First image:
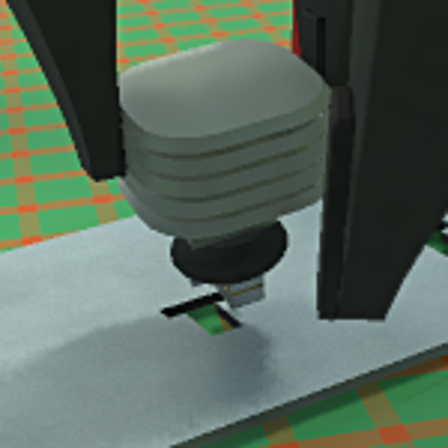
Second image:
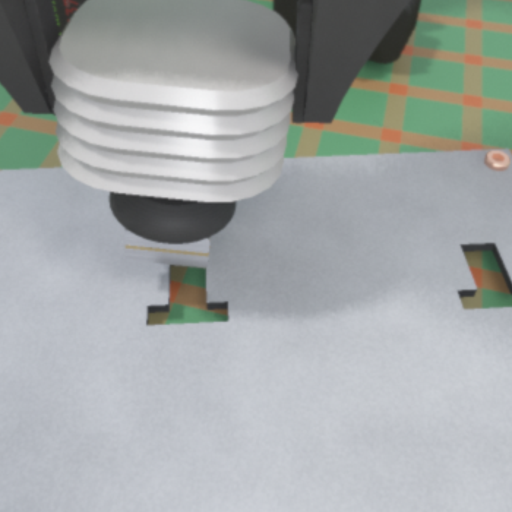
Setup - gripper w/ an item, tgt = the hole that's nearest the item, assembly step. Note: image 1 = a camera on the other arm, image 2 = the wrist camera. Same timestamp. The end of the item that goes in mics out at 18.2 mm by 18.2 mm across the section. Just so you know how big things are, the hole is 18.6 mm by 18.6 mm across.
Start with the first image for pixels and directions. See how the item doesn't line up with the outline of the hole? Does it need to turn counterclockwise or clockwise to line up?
counterclockwise
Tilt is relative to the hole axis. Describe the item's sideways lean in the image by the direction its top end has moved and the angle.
Left, 2°
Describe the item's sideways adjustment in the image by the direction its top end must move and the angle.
Right, 2°
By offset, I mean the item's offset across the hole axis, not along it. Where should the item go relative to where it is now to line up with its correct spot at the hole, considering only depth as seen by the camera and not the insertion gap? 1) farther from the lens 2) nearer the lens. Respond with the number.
1
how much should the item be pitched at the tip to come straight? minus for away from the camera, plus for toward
+8°
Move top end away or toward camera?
away
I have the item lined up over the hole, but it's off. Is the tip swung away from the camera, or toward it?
Away from the camera.
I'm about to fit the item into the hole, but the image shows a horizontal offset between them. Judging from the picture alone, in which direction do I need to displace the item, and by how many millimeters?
Left, 6.2 mm.
